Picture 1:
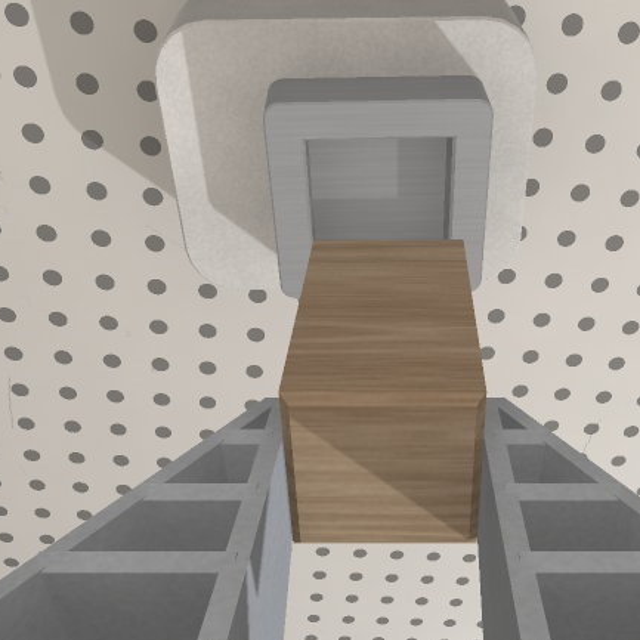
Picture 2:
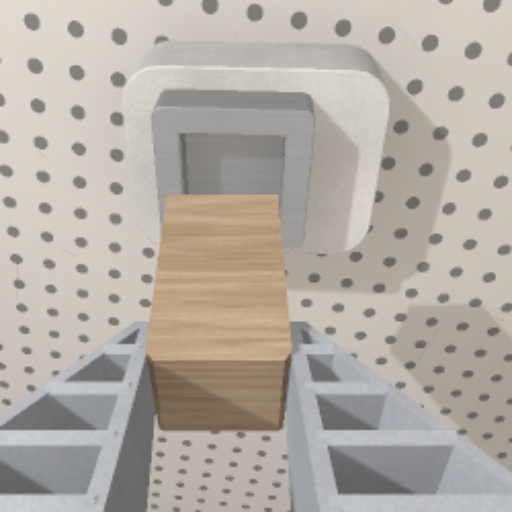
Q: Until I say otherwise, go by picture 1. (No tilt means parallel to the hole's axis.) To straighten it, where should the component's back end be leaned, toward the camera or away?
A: It should be leaned away from the camera.
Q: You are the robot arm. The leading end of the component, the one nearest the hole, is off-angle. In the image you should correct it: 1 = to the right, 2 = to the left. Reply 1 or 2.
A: 2
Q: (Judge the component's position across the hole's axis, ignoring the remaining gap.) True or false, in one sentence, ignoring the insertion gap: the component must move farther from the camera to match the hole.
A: False, it must not move farther from the camera.
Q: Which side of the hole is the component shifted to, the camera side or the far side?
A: The far side, 3 mm.
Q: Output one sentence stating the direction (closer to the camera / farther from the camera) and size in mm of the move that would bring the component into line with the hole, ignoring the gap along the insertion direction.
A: Move it 3 mm closer to the camera.
